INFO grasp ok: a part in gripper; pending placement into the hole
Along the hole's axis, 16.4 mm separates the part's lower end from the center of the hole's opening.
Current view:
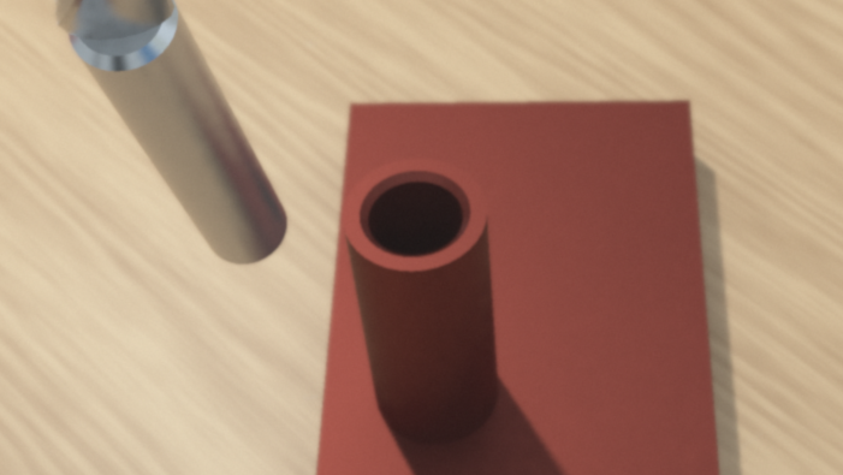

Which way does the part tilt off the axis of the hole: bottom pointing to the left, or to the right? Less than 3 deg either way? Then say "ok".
Right

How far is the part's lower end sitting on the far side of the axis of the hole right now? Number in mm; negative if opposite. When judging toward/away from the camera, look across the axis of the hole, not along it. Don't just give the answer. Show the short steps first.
Bottom at (248, 228), hole at (415, 213)
Gap along the axis ≈ 16.4 mm
Pushed straight in, it lands at (268, 305)
Its miss has a component of 64.1 px nearer to the camera
Scale that way ≈ 5.85 px/mm
Offset = 64.1 / 5.85 = 11.0 mm
Answer: -11.0

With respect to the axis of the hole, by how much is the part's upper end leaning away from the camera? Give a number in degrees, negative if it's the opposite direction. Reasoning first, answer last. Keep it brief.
If it were straight, the part would be seen about 40° from end-on
It's seen about 25° from end-on
Its upper end leans 40 - 25 = 15° nearer to the camera, so its bottom points further from the camera
Answer: -15
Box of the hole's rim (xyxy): [367, 176, 462, 250]
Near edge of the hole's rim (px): (423, 250)
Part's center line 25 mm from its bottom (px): (196, 143)
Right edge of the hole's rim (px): (461, 204)
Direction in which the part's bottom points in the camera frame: [0.03, 0.33, 0.94]
